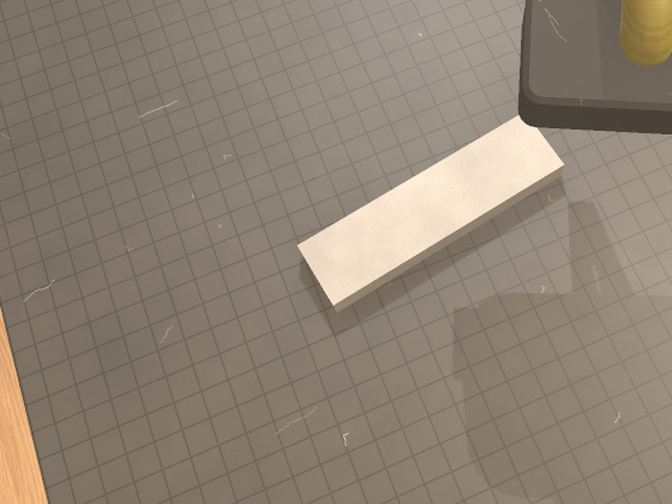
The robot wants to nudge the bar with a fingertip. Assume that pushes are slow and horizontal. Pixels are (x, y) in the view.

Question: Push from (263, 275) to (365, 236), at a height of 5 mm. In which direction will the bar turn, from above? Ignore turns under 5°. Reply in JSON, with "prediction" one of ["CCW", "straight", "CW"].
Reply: {"prediction": "straight"}

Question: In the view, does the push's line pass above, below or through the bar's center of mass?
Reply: Through it

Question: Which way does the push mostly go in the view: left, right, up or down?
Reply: right
